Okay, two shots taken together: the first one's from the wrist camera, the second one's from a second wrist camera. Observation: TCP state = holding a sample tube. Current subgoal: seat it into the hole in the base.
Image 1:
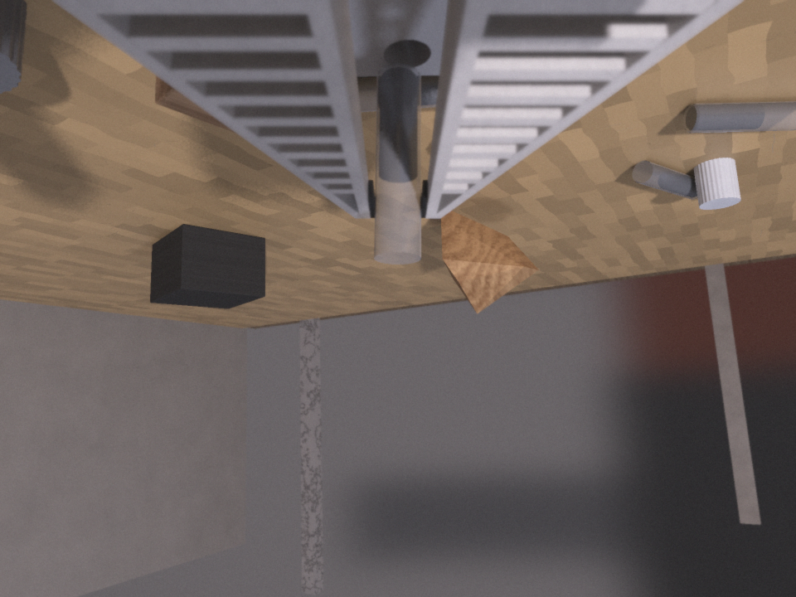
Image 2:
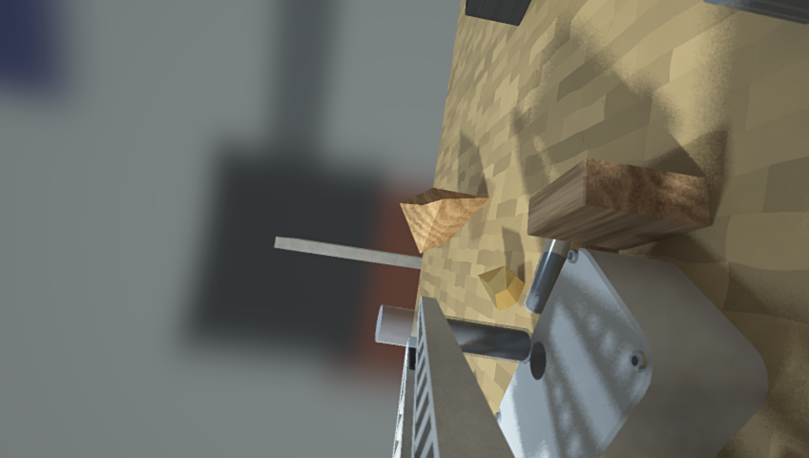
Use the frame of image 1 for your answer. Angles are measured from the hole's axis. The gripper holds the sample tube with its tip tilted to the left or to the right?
The tip is tilted to the right.

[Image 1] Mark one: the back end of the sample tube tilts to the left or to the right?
left

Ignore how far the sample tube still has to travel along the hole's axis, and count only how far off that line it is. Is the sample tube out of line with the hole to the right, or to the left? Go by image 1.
left

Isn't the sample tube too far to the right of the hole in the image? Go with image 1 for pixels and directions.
No

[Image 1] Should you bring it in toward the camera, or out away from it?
In toward the camera
